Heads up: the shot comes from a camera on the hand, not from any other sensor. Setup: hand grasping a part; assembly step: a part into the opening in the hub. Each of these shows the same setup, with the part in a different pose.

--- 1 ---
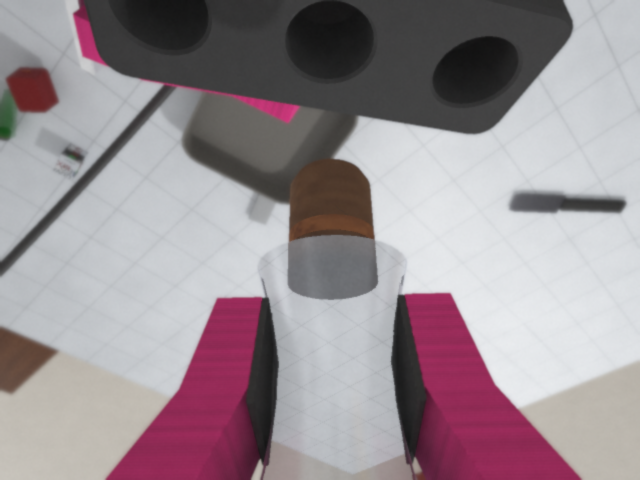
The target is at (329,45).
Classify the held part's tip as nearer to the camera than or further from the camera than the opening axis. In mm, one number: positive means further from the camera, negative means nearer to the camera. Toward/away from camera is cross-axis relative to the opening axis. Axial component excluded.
14.0
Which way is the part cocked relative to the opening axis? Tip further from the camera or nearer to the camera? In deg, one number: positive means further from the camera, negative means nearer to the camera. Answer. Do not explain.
0
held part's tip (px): (330,180)

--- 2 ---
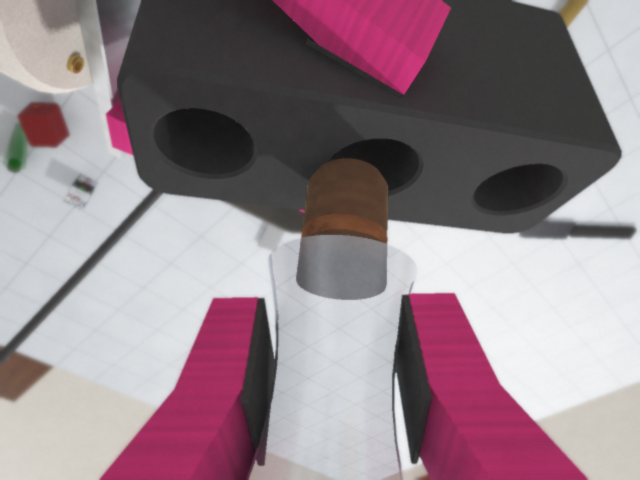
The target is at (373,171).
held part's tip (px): (348,180)

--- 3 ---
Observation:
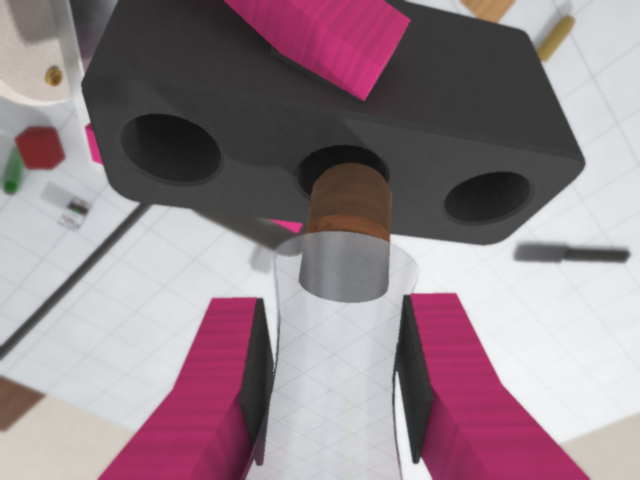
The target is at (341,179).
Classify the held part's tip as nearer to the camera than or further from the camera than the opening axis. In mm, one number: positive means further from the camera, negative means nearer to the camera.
1.3
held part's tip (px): (352,185)

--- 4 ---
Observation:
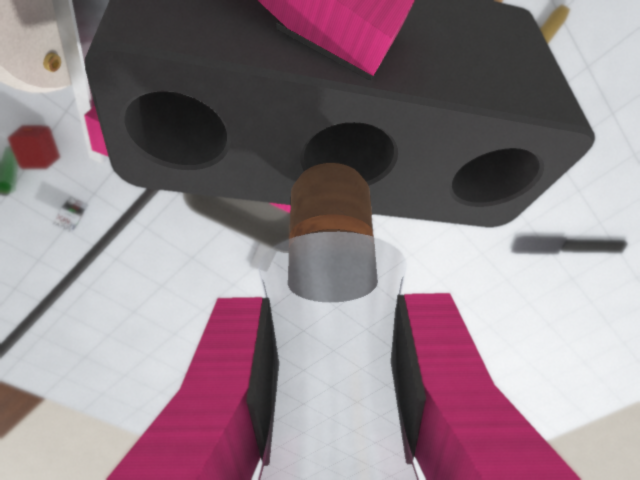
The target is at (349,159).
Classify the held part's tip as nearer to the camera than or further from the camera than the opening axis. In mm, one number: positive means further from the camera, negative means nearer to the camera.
4.5
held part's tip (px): (330,185)

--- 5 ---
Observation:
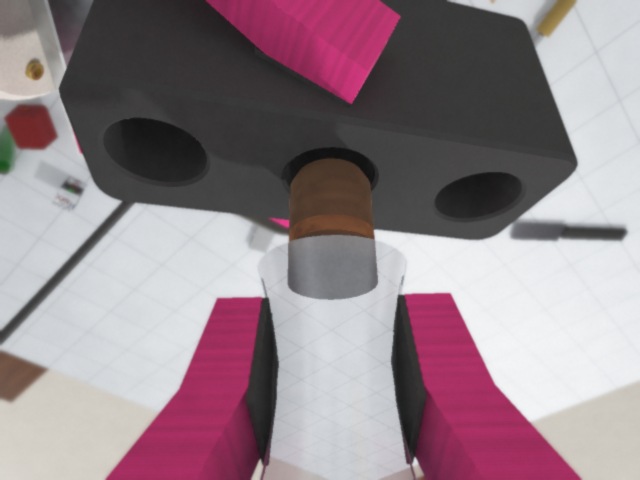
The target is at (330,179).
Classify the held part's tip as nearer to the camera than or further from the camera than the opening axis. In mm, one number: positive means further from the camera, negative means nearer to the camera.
0.0
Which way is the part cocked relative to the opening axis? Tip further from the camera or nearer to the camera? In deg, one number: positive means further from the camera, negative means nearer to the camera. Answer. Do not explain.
0
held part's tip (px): (330,180)

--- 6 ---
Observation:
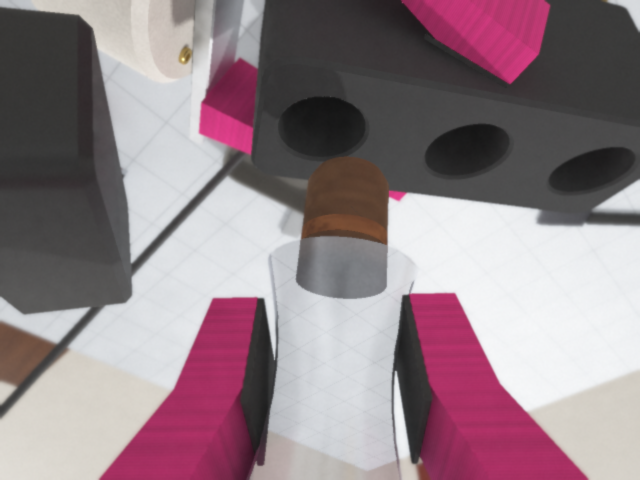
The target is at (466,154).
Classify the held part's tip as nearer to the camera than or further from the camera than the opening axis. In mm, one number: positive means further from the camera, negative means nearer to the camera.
-15.5
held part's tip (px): (348,177)

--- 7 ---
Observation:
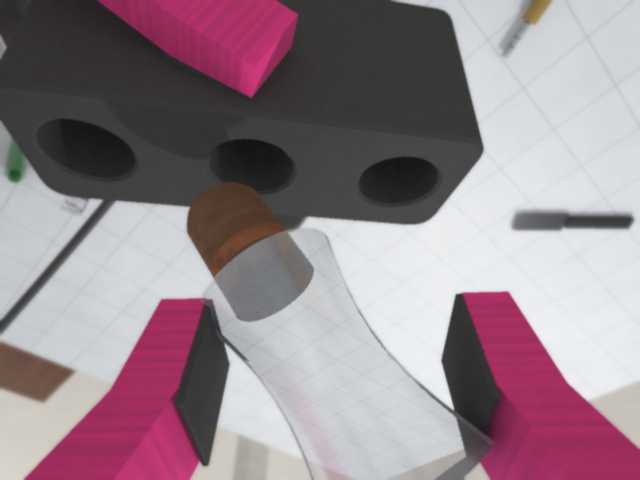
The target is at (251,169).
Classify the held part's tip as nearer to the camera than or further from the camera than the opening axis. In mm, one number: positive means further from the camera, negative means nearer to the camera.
-0.3
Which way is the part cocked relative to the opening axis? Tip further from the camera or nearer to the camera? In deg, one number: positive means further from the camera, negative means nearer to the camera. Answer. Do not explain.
14
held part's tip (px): (219,208)

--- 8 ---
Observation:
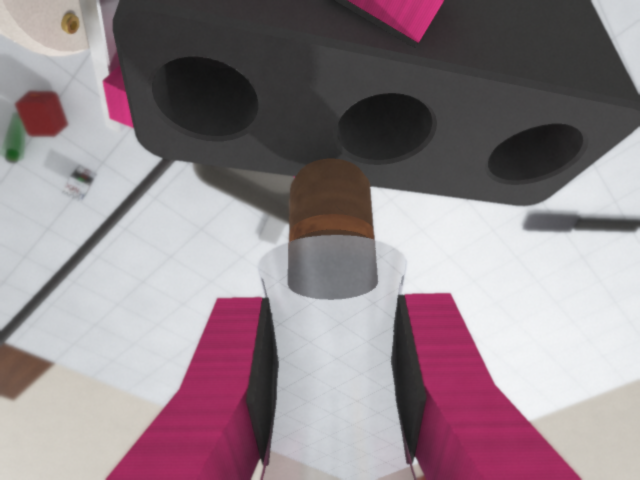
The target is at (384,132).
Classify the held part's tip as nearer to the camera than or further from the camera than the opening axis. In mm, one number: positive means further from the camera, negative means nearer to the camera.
7.5
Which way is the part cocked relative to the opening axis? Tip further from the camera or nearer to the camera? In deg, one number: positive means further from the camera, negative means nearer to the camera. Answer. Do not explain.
0
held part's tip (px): (330,180)
